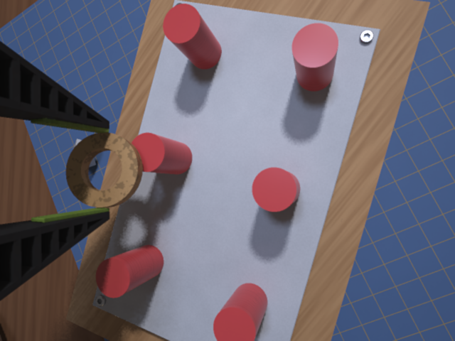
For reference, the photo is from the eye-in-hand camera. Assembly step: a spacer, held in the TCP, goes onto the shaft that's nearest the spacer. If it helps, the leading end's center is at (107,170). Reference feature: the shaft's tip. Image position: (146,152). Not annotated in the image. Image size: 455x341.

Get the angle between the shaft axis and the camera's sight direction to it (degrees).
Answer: 30
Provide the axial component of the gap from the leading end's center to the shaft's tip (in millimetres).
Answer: 5.2
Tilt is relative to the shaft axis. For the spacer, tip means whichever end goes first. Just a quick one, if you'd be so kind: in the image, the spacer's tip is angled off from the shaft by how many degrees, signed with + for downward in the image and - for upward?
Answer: +6°
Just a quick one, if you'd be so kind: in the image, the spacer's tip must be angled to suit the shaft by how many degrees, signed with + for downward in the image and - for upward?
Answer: -6°
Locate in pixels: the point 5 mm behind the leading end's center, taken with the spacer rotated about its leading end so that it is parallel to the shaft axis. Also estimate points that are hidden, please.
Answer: (101,170)
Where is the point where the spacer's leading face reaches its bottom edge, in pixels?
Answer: (101,207)
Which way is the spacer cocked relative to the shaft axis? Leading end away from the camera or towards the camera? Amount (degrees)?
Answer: 8° away
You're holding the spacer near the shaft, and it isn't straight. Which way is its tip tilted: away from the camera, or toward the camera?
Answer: away
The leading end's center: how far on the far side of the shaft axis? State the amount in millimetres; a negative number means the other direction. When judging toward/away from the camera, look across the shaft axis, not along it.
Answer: 16.0
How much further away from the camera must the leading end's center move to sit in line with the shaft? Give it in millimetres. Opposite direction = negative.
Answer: -16.0
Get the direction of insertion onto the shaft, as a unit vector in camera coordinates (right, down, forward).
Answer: [0.26, 0.04, 0.96]
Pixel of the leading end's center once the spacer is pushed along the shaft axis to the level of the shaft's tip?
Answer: (114,171)
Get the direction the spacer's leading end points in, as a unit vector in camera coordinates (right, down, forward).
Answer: [0.11, 0.12, 0.99]
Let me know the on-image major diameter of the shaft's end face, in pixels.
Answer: 40
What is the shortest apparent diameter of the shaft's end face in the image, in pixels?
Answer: 35
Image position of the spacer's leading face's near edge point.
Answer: (142,175)
